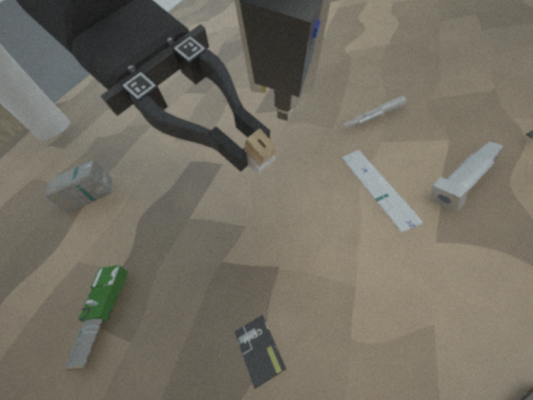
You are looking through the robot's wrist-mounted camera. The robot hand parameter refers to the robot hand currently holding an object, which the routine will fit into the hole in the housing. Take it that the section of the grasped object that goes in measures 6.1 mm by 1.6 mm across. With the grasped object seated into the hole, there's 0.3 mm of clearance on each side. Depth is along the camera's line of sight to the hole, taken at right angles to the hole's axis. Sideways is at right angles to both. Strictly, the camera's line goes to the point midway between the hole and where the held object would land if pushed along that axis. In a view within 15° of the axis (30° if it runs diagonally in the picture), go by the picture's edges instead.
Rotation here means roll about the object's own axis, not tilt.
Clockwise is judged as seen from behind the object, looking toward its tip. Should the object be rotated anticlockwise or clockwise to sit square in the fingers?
Anticlockwise
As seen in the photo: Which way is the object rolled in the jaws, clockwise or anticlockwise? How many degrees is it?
Clockwise, 17 degrees
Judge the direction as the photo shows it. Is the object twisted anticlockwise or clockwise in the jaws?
Clockwise
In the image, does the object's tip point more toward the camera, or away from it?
Away
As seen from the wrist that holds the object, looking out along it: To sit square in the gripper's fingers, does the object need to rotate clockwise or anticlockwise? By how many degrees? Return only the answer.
Anticlockwise, 17 degrees
